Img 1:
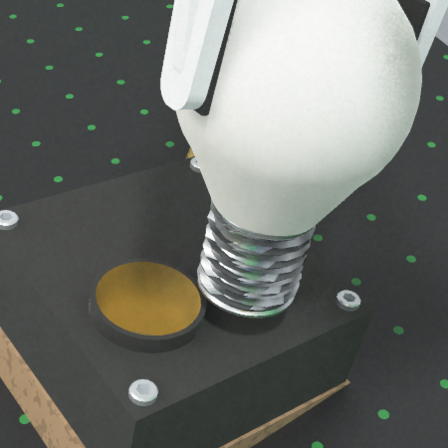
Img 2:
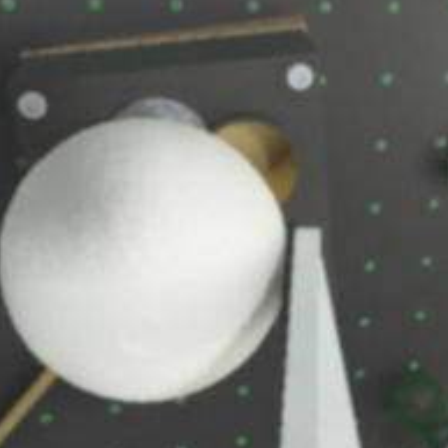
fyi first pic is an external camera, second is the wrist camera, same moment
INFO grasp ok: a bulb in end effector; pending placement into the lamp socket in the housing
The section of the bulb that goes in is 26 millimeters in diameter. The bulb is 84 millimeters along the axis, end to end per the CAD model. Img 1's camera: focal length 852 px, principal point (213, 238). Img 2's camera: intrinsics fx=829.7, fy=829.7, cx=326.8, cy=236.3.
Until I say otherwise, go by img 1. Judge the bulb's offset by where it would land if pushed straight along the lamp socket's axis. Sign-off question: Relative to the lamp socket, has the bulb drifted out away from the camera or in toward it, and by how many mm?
Out away from the camera, 6.9 mm
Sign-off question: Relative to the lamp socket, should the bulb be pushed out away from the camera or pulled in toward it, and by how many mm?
In toward the camera, 6.9 mm
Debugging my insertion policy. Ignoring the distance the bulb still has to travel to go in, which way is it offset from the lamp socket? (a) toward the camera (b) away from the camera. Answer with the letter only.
b
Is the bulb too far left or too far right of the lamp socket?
right
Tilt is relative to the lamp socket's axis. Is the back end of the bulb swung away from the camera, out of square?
Yes
